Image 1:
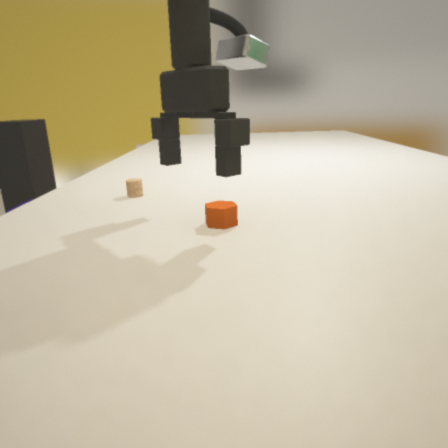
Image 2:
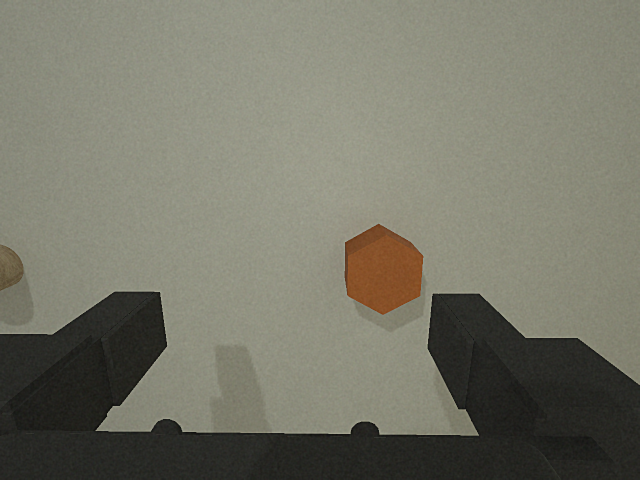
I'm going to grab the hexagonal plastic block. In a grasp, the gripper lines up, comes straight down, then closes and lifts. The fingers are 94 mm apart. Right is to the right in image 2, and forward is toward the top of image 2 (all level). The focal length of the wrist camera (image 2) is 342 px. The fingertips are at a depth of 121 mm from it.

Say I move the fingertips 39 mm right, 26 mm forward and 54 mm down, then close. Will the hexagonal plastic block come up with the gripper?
No

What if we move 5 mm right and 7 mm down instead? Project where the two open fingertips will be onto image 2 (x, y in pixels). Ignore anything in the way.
[186, 310] and [437, 311]

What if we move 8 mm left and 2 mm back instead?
[144, 323] and [407, 325]

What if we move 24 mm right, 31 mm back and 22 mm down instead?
[248, 359] and [462, 360]

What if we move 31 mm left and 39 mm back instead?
[96, 409] and [339, 411]

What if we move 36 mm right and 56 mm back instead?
[271, 446] and [509, 449]

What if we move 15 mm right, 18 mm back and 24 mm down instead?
[228, 329] and [444, 331]

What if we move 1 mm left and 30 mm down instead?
[193, 286] and [407, 287]
